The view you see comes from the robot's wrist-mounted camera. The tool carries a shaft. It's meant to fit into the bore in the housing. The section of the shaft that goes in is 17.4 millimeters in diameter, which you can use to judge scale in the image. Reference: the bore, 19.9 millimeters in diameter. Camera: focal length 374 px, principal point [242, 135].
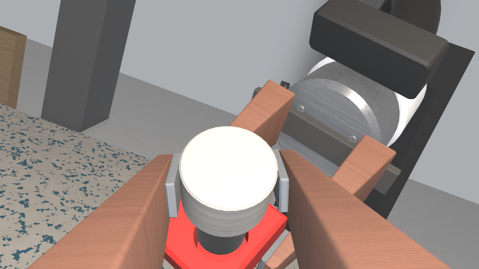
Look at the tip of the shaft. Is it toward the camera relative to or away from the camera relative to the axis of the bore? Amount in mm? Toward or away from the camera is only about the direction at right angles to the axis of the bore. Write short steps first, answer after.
Tip at [220, 232], bore at [221, 234]
Gap along the axis ≈ 0.7 mm
Pushed straight in, it lands at [220, 233]
Its miss has a component of 1.2 px away from the camera
Scale that way ≈ 2.66 px/mm
Offset = 1.2 / 2.66 = 0.5 mm
So: Away, 0.5 mm
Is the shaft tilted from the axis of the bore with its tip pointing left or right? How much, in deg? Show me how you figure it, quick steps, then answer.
Tip at [220, 232]
30 mm back along its center line: [225, 193]
If it were straight, that would be at [217, 194]
The difference has a component of 8.2 px right
At about 3.4 px/mm, that's 8.2 / 3.4 = 2.4 mm
Its tail end leans asin(2.4 / 30) = 5° that way, so its tip points left
So: Left, 5°
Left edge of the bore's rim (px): [193, 237]
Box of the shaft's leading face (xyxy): [201, 214, 239, 251]
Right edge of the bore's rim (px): [248, 231]
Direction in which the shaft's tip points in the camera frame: [-0.10, 0.59, 0.80]
